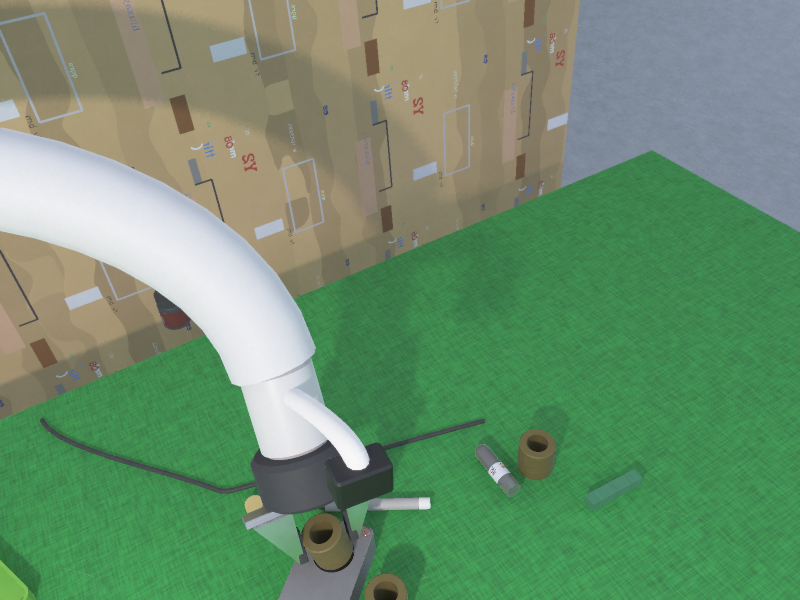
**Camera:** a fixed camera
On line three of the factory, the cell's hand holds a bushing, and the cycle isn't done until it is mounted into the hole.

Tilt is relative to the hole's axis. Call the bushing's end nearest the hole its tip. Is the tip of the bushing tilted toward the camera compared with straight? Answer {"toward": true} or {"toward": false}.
{"toward": false}
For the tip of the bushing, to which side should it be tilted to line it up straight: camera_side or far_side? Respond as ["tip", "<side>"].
["tip", "camera_side"]
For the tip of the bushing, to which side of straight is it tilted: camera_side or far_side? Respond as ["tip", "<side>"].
["tip", "far_side"]
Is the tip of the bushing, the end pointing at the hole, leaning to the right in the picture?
Yes
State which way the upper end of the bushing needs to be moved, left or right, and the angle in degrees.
Right, 10 degrees
